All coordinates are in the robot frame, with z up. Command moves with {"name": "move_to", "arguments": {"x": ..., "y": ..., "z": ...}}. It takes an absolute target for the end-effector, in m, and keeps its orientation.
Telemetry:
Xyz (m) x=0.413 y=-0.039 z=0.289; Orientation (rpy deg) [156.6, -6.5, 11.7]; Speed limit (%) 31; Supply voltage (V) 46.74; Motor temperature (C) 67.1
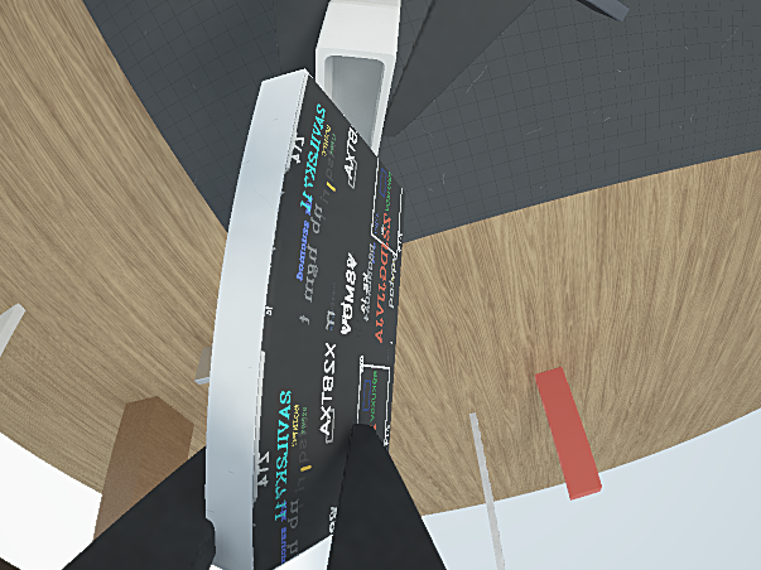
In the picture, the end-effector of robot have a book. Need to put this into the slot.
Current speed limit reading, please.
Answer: 31%
